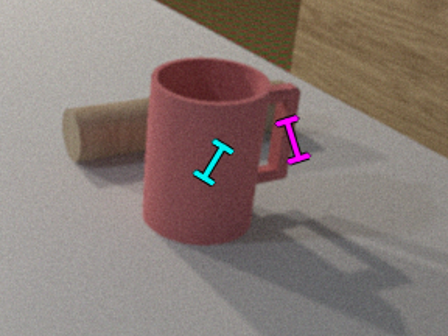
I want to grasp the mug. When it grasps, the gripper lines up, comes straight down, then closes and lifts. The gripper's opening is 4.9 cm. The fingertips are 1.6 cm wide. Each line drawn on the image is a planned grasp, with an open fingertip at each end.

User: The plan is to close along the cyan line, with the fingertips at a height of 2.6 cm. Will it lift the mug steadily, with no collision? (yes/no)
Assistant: yes
